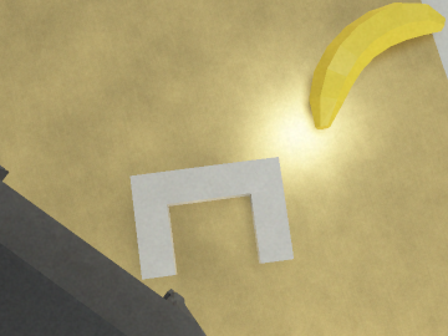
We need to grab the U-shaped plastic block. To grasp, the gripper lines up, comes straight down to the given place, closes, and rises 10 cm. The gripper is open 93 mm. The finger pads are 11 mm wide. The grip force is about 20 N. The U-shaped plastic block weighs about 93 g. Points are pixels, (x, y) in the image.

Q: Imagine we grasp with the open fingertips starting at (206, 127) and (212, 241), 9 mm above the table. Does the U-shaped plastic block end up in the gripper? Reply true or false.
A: true
